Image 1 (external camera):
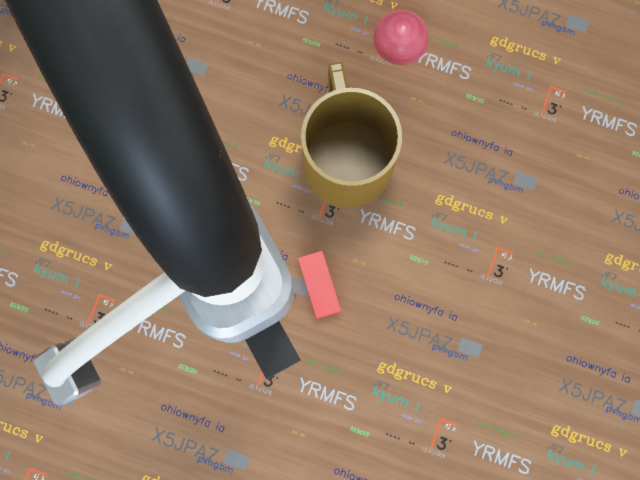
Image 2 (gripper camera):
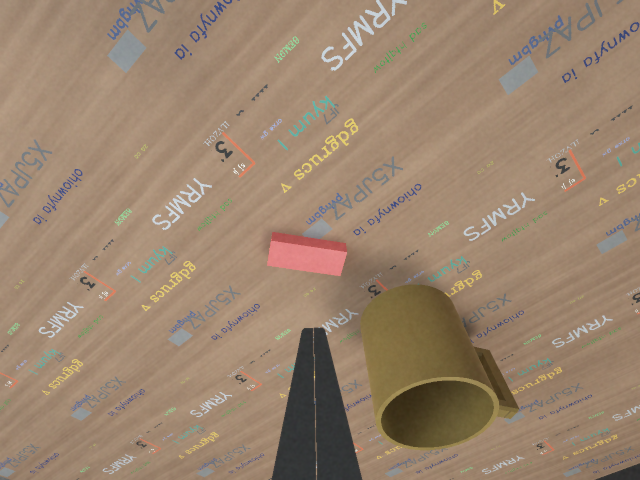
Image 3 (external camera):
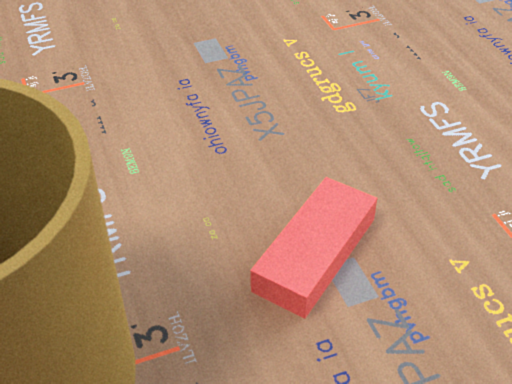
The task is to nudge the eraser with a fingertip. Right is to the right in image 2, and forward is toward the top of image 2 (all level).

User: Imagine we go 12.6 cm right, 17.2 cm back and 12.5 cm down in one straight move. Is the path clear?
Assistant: No.
